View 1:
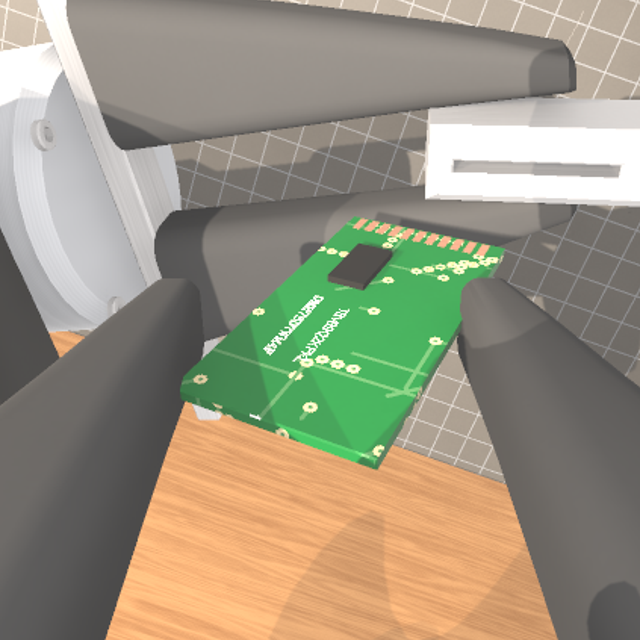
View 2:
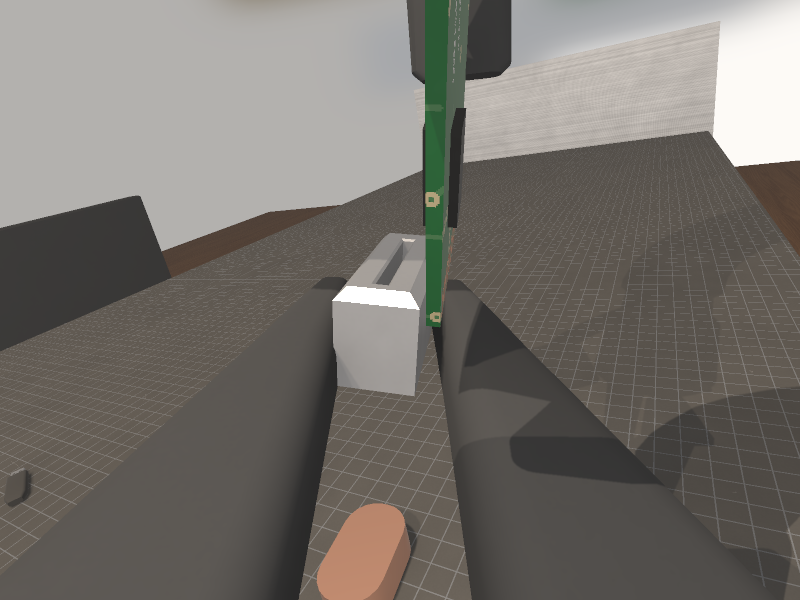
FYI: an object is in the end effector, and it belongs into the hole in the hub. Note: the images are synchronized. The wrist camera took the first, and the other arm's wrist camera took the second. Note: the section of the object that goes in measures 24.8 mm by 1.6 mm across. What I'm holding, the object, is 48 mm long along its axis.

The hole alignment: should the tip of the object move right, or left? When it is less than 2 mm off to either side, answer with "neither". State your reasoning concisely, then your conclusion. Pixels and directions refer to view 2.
Tip at (444, 260), hole at (396, 258)
Gap along the axis ≈ 5.6 mm
Pushed straight in, it lands at (441, 299)
Its miss has a component of 46.2 px right
Scale that way ≈ 6.5 px/mm
Offset = 46.2 / 6.5 = 7.1 mm
Answer: Left
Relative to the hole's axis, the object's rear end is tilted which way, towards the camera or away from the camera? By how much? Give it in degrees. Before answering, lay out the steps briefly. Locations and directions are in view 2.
If it were straight, the object would be seen about 72° from end-on
It's seen about 52° from end-on
Its rear end leans 72 - 52 = 20° towards the camera, so its tip points away from the camera
Answer: Towards, 20°
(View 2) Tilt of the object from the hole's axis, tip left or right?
Right
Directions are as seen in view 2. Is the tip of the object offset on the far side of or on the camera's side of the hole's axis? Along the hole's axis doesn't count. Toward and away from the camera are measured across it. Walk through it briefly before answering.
View 2: tip at (444, 260), hole at (396, 258)
View 1: tip at (426, 235), hole at (536, 170)
Let g be the gap along the axis, d the offset away from view 2's camera, and s the offset to the right in view 2
s ≈ 7.1 mm
In view 2 it looks 0.0 mm out along the axis: 0.95 g + 0.3 d - 0.01 s = 0.0
In view 1 it looks -18.6 mm across the axis (right is positive): 0.95 d - 0.32 s = -18.6
Solving: g = 5.5 mm, d = -17.2 mm
Answer: Camera's side
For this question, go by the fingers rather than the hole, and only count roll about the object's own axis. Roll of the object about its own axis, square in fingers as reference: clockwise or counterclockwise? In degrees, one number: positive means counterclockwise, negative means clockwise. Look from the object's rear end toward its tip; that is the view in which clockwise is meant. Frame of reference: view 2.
0
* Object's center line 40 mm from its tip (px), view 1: (305, 381)
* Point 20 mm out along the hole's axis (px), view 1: (557, 231)
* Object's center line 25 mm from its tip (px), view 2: (451, 51)
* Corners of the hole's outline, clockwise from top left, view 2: (403, 239), (413, 240), (388, 284), (374, 282)
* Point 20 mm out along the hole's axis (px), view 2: (401, 134)
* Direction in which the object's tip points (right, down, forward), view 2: [0.04, 0.73, 0.68]
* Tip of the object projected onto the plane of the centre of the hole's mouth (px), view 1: (426, 219)
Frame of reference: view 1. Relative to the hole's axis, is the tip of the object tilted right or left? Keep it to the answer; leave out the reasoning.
Right
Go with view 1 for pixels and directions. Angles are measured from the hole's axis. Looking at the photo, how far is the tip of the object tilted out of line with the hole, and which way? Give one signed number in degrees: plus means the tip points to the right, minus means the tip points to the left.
20°
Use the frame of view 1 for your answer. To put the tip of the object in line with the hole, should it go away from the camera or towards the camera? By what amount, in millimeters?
Towards, 4.7 mm
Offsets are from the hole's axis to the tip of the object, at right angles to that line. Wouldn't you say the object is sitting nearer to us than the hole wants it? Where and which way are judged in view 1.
No
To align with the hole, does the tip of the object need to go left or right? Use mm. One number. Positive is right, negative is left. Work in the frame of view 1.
18.0
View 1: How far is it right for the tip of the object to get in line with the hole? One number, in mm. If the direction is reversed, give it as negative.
18.0
